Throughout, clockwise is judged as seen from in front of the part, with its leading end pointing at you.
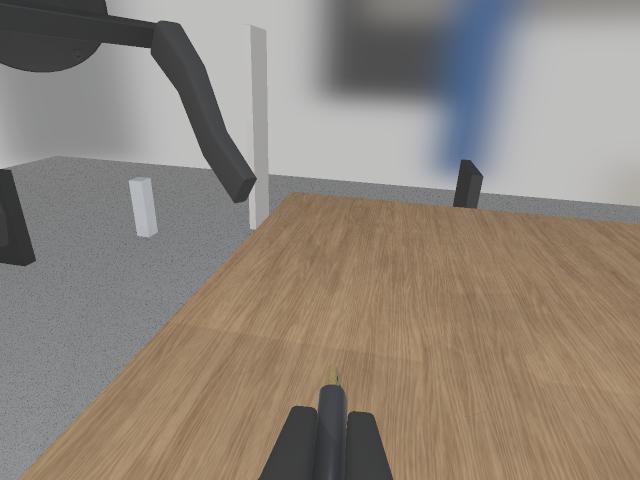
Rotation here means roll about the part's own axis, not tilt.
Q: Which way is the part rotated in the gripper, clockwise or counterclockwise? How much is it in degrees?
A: Clockwise, 14.5 degrees
